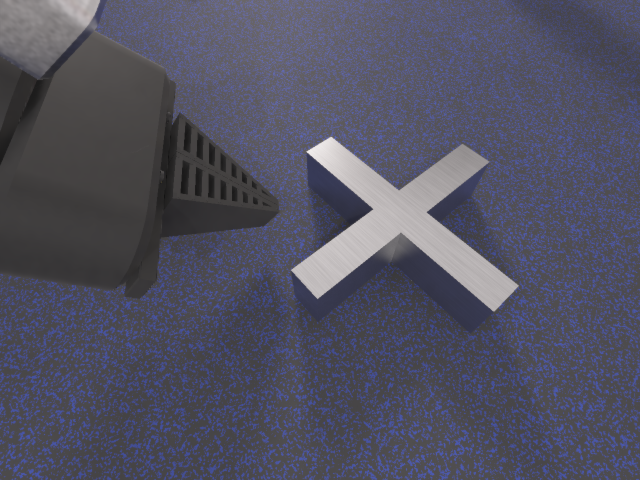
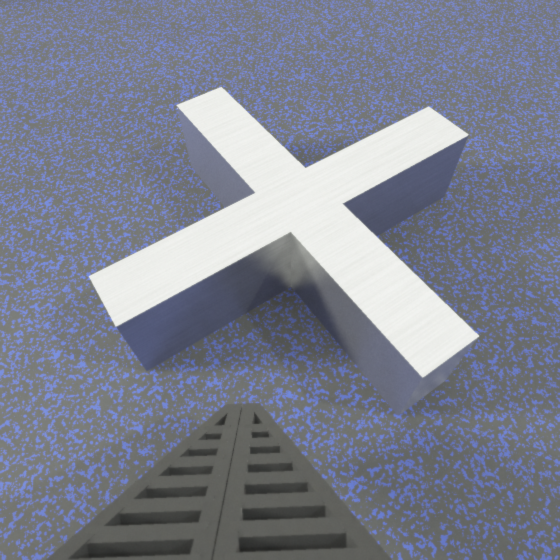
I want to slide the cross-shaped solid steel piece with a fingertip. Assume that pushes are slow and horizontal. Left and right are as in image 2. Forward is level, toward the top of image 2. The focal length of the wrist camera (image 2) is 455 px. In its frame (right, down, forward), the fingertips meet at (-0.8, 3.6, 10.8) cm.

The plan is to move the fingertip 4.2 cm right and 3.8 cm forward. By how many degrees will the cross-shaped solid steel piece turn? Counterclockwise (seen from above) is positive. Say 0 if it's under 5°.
17

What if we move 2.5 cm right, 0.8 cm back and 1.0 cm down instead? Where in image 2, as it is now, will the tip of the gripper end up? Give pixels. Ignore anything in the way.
(346, 475)
